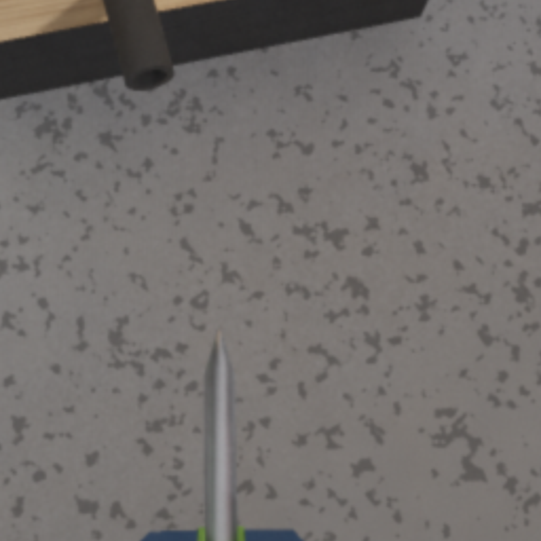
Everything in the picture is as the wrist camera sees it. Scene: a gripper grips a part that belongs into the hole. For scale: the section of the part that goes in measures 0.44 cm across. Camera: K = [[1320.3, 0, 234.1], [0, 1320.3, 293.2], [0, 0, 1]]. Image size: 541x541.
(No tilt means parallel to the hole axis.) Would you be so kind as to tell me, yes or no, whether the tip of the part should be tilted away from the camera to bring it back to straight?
No
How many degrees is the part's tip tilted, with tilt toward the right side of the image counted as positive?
13.4°
